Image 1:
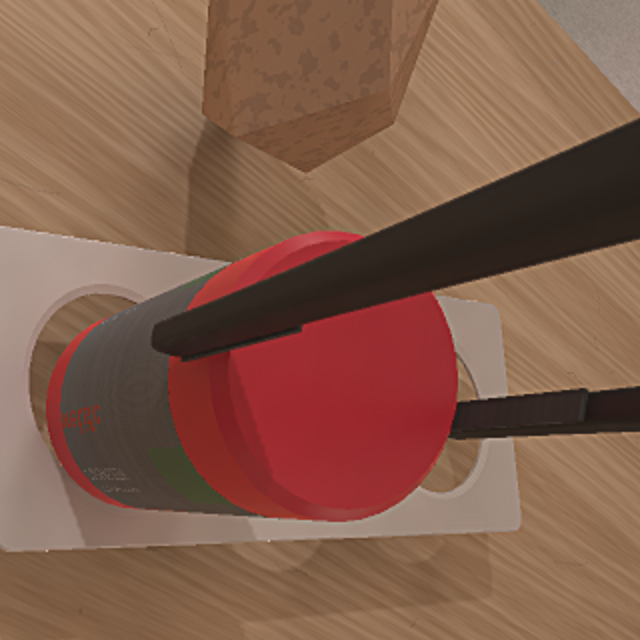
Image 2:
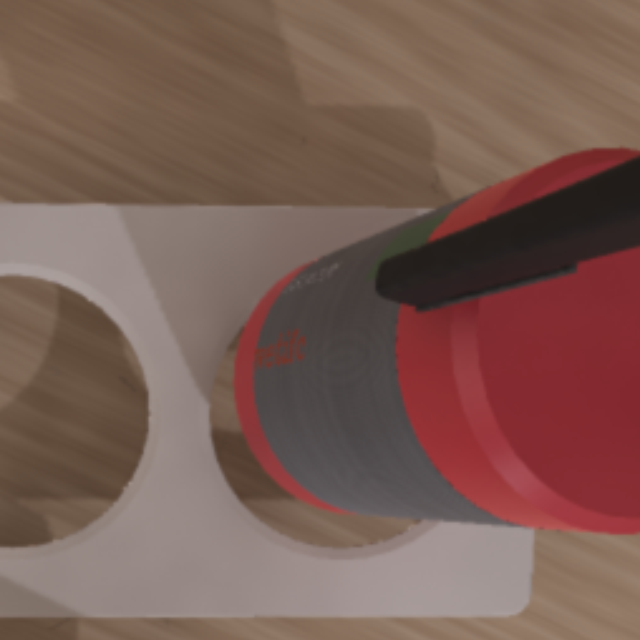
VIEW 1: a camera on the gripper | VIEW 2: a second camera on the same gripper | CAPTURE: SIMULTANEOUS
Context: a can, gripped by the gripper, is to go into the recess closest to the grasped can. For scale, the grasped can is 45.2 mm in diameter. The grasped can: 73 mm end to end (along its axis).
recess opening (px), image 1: [118, 392]
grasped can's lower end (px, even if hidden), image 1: [133, 411]
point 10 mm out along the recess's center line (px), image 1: [144, 384]
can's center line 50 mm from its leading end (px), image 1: [258, 390]
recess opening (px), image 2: [345, 415]
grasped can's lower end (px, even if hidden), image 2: [351, 385]
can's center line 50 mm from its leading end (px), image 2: [517, 358]
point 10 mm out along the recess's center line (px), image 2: [358, 418]
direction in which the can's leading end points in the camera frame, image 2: [-0.26, 0.00, 0.96]
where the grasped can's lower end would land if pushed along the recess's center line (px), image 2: [344, 384]
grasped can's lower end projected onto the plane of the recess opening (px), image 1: [120, 415]
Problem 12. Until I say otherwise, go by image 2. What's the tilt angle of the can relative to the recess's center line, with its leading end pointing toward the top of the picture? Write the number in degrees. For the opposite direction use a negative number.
-6
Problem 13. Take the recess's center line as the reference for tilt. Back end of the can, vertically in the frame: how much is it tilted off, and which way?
6°, up
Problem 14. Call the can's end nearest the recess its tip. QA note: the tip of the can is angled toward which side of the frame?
Left
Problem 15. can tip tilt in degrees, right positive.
-13
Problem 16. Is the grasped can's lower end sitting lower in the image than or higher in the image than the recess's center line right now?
higher
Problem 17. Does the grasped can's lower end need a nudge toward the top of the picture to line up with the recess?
no
